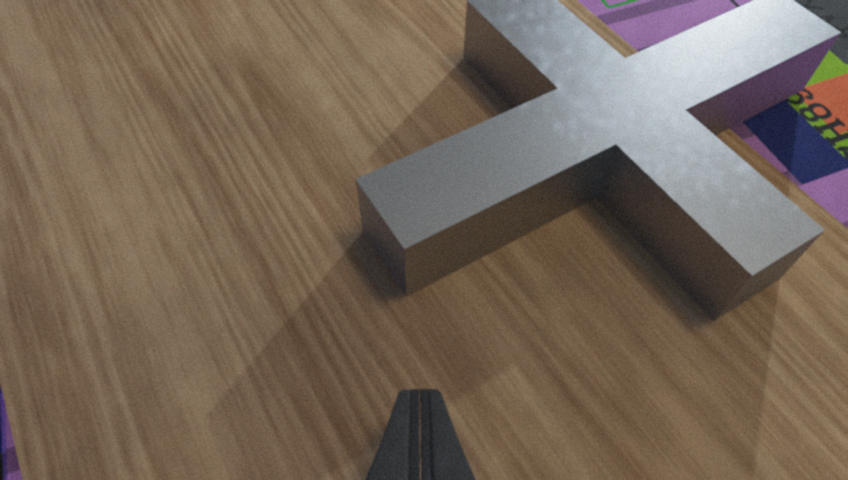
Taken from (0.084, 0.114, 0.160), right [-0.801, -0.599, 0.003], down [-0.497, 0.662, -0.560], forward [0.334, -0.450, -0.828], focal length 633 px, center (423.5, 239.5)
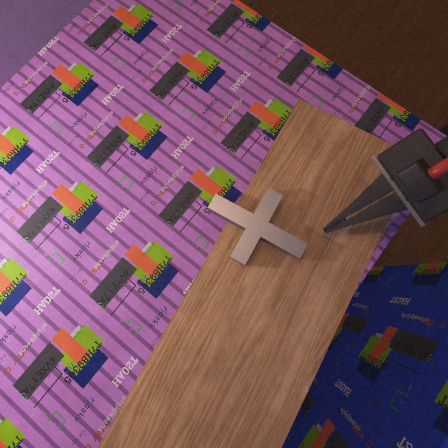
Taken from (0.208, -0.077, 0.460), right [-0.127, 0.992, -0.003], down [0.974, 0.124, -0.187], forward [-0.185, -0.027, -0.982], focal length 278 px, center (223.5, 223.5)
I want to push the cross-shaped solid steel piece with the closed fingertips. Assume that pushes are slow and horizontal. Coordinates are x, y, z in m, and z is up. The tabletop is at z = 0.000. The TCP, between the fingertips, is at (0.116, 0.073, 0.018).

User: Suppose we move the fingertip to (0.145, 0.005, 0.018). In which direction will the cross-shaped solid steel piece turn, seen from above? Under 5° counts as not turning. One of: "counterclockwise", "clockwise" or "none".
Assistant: clockwise

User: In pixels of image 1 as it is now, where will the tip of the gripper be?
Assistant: (477, 159)

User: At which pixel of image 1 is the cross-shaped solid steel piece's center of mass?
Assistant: (610, 128)
